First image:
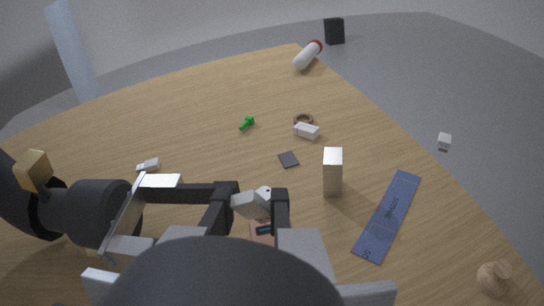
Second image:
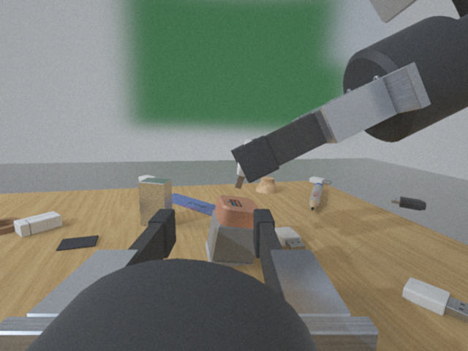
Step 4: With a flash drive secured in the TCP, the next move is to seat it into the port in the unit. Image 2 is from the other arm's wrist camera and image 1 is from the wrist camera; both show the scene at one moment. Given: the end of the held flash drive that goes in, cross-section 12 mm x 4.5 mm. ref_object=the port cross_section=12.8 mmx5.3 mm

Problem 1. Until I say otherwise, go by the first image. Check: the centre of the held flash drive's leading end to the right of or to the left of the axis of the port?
right
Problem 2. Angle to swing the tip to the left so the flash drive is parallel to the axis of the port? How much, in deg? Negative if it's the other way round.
22
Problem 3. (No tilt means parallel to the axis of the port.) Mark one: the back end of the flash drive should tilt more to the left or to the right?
right
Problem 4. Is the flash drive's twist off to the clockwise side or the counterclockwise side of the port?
clockwise
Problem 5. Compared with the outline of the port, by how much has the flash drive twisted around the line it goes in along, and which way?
Clockwise, 10°.
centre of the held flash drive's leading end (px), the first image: (268, 219)
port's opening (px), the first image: (266, 229)
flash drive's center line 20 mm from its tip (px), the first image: (252, 206)
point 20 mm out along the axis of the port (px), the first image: (261, 215)
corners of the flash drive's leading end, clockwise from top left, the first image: (260, 218), (276, 214), (276, 220), (260, 224)
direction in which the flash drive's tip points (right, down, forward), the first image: [0.47, 0.55, 0.70]
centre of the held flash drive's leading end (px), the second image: (238, 183)
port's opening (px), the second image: (235, 202)
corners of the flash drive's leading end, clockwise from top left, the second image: (235, 178), (241, 179), (240, 189), (234, 187)
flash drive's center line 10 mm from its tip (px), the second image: (241, 172)
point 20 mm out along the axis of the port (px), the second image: (240, 176)
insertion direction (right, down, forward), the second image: [-0.19, 0.96, 0.20]
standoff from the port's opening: 14 mm
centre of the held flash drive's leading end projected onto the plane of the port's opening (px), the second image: (234, 201)
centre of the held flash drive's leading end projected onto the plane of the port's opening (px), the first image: (270, 228)
